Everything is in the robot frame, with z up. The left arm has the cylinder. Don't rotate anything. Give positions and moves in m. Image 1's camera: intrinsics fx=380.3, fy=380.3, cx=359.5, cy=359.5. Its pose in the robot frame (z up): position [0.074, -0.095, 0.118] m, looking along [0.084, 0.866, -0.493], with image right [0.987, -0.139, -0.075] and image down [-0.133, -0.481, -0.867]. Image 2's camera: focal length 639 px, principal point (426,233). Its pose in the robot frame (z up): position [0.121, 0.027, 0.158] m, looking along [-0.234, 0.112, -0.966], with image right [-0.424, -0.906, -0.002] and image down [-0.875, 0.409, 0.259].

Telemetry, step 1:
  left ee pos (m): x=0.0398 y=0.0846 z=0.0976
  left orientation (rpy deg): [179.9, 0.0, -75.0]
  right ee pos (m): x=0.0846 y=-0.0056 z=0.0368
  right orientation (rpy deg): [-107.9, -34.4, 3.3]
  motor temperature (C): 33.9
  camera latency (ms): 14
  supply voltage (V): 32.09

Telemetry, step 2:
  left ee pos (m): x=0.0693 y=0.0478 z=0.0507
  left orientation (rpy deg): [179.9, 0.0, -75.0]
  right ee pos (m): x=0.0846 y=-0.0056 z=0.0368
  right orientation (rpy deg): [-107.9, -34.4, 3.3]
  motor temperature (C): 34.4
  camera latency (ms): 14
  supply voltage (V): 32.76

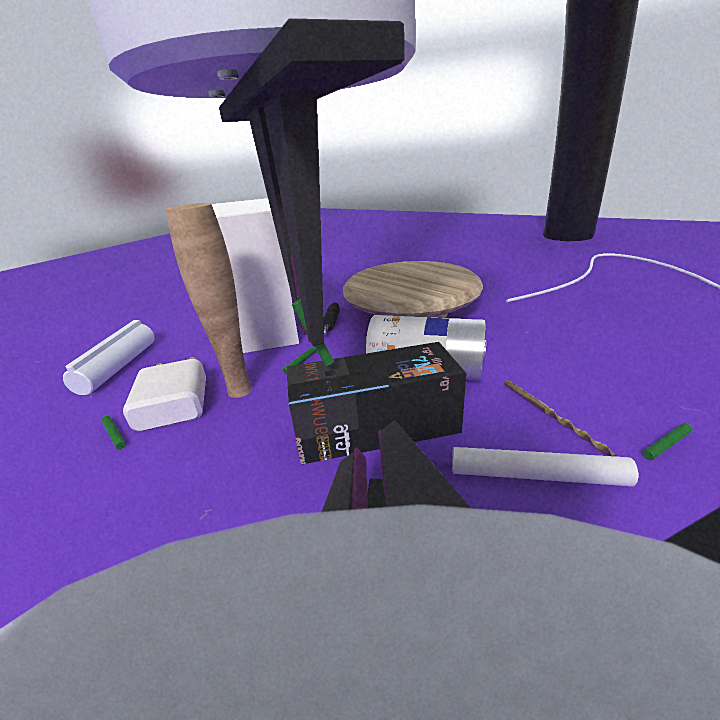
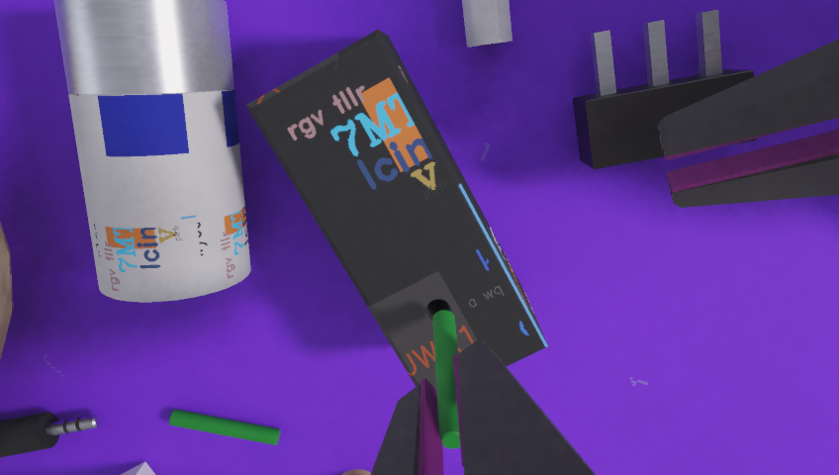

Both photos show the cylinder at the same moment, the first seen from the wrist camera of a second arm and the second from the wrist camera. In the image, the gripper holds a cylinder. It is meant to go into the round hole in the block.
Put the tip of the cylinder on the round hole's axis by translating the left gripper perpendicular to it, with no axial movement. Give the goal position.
x=0.0691 y=0.0490 z=0.0507
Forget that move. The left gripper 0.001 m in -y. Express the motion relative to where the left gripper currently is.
x=0.0000 y=-0.0010 z=0.0000
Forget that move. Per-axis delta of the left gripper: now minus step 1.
x=0.0295 y=-0.0368 z=-0.0469
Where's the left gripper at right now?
x=0.0693 y=0.0478 z=0.0507
